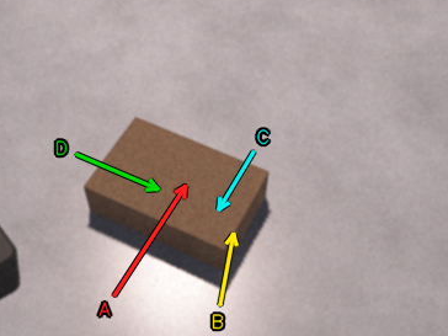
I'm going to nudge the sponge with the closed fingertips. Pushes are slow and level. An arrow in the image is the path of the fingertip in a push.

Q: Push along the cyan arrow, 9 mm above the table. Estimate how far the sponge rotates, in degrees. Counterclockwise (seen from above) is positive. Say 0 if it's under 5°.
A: -31
